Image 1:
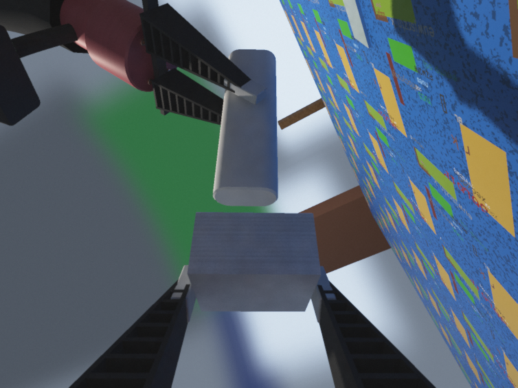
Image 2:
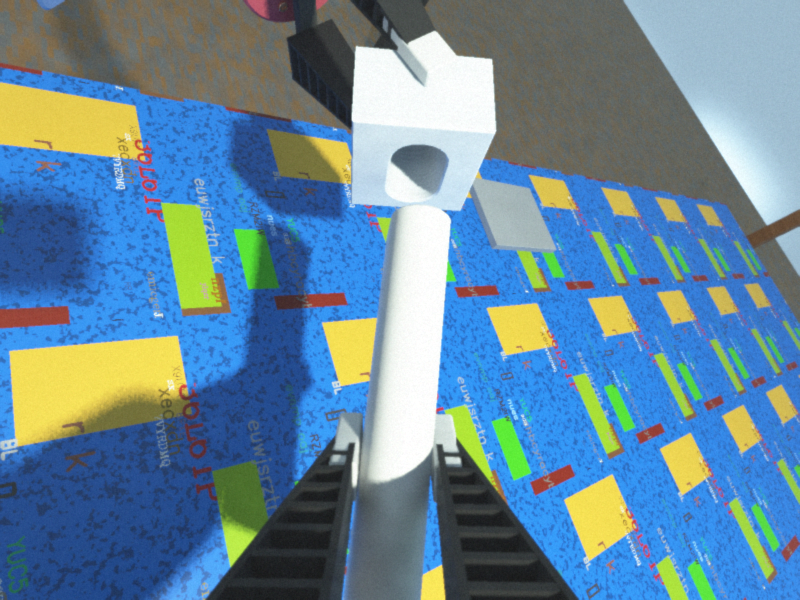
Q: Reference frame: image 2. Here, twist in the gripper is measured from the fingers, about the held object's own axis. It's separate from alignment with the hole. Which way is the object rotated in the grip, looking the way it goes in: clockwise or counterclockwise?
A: clockwise

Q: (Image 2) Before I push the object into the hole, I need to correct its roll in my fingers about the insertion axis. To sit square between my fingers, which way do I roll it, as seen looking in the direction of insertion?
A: Counterclockwise

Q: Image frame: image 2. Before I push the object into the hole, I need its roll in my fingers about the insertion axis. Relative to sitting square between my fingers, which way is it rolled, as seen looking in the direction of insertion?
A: Clockwise

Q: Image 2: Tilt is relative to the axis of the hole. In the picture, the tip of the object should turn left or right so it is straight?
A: left

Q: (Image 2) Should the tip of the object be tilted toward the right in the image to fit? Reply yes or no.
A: no

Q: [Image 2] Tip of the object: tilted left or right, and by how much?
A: Right by 5°

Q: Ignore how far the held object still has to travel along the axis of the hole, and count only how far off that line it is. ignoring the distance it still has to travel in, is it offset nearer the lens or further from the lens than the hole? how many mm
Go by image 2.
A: nearer the lens, 7.8 mm

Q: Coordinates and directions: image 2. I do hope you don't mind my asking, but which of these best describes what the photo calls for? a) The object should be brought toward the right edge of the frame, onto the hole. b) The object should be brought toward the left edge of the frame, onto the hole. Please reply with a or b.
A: b
